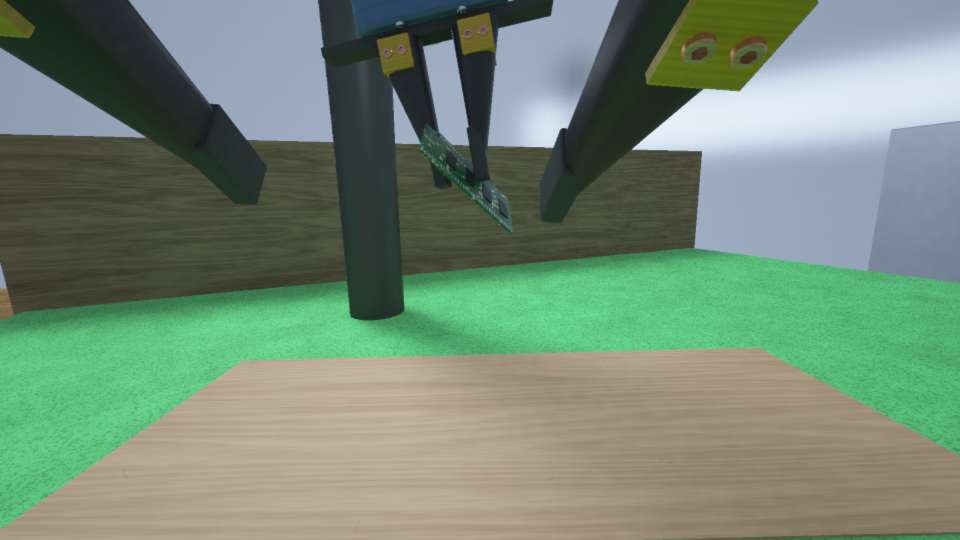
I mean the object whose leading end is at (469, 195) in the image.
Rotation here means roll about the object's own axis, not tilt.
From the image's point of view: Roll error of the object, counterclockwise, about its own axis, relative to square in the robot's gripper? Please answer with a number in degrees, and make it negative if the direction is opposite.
32

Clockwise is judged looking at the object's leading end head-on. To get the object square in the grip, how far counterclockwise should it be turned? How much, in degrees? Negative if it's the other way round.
-32

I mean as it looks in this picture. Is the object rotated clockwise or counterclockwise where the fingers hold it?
counterclockwise

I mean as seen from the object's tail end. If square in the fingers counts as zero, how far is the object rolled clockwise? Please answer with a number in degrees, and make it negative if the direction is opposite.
32
